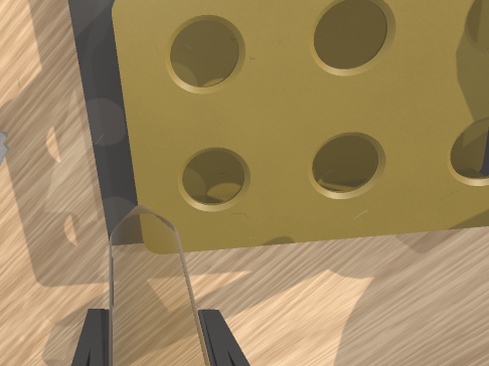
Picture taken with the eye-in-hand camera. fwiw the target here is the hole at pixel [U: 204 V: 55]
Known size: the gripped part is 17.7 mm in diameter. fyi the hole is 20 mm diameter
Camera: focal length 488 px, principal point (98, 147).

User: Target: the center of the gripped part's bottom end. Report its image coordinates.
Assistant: (140, 211)
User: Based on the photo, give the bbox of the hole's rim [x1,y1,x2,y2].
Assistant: [170, 20, 239, 88]
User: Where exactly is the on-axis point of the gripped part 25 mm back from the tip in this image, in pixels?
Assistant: (147, 266)
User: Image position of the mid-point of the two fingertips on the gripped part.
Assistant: (152, 317)
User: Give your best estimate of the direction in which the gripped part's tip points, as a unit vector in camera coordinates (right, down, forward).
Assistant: [0.02, -0.39, 0.92]
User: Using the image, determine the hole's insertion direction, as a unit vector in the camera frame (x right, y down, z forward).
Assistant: [0.07, -0.39, 0.92]
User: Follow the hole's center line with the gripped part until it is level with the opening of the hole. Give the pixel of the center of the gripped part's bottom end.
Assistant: (139, 173)
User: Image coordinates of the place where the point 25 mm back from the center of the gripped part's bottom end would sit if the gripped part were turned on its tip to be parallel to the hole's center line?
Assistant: (141, 266)
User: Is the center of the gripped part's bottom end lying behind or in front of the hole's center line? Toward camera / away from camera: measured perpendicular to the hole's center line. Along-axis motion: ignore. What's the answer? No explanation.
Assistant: Behind
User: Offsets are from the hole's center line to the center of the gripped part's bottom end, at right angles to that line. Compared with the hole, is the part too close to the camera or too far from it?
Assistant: Too far
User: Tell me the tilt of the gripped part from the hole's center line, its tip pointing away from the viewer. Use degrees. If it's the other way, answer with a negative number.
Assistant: -1
